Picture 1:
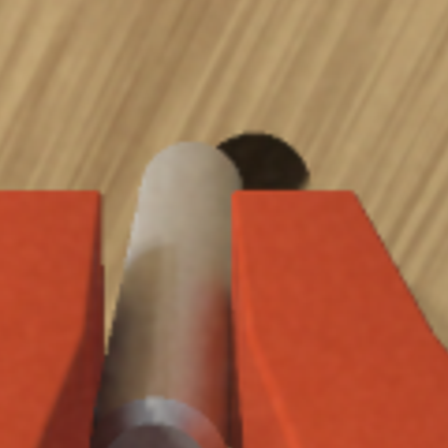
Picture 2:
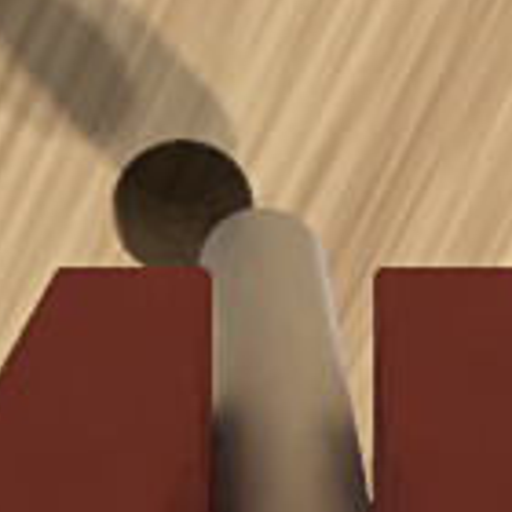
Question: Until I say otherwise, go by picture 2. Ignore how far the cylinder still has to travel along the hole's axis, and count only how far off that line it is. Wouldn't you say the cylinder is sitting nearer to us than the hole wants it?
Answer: No
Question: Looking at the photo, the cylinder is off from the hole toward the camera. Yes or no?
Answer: No
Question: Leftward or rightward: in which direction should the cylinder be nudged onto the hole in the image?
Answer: Leftward
